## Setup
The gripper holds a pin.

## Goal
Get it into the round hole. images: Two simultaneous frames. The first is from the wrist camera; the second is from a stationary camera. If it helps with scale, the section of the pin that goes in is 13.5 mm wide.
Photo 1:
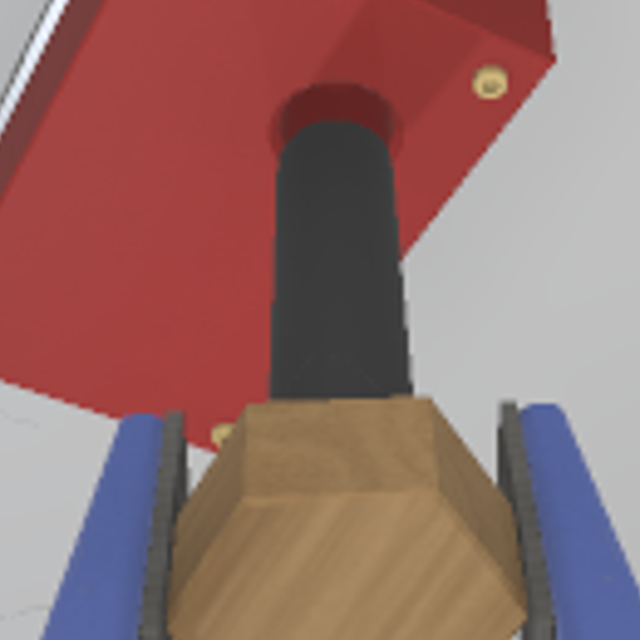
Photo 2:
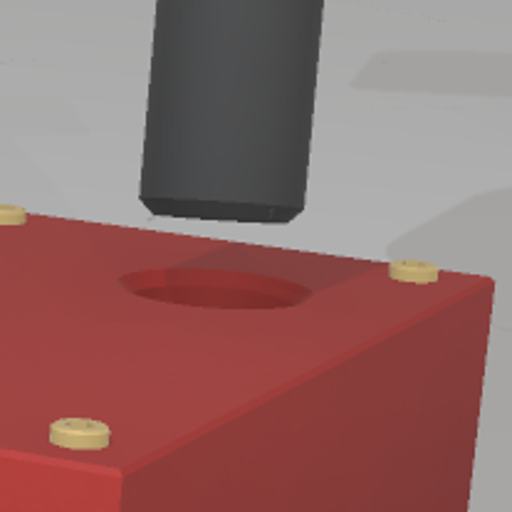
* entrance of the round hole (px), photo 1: (336, 135)
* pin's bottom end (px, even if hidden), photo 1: (334, 166)
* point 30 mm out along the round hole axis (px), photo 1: (332, 316)
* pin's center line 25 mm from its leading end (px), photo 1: (337, 283)
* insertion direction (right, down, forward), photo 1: [0.01, -0.68, 0.73]
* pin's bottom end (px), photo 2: (219, 218)
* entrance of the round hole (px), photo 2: (214, 288)
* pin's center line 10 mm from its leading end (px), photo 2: (231, 96)
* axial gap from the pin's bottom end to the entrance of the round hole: 5.8 mm
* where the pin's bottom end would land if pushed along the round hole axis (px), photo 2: (213, 288)
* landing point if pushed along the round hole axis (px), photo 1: (335, 134)
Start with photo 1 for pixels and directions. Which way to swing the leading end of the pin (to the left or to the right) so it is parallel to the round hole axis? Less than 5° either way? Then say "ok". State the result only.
ok
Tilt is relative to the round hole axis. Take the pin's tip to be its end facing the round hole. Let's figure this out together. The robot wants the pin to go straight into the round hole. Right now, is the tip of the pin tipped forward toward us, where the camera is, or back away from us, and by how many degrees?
Back away from us, 11.9 degrees.
